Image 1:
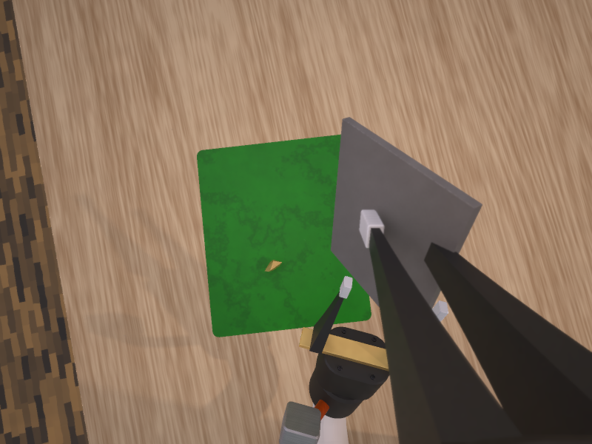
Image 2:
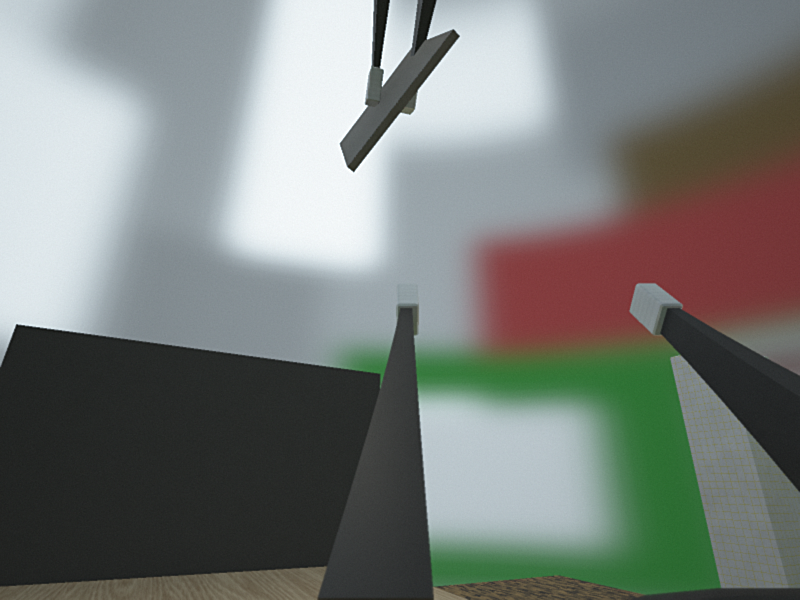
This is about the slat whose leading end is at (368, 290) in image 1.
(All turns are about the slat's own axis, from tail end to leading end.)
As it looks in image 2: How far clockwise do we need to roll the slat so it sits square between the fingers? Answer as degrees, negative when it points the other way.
-29
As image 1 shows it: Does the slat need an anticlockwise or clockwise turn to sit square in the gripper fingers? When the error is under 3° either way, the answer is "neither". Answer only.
Clockwise
